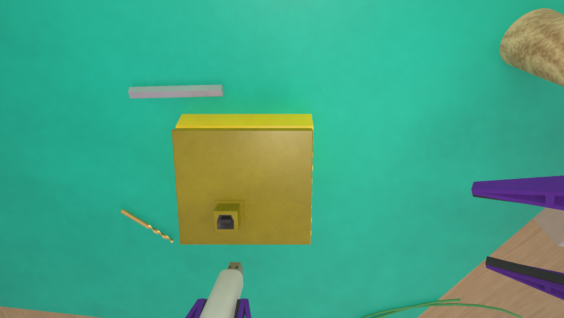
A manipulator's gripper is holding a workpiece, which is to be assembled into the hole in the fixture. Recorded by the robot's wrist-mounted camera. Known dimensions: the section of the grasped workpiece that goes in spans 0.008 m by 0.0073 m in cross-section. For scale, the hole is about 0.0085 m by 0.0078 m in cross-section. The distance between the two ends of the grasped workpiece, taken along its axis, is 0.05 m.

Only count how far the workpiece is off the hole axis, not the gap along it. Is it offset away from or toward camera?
Away

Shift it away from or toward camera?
Toward

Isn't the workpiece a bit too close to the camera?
No

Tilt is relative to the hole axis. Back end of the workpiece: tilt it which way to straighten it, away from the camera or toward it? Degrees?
Away from the camera, 2°

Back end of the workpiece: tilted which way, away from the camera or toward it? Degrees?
Toward the camera, 2°

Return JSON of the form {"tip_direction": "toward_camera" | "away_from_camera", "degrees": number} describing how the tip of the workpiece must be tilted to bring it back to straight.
{"tip_direction": "toward_camera", "degrees": 2}

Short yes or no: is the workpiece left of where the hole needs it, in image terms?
No

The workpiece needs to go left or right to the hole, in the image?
Left

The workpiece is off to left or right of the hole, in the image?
Right

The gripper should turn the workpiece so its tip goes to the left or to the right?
So the tip goes to the left.
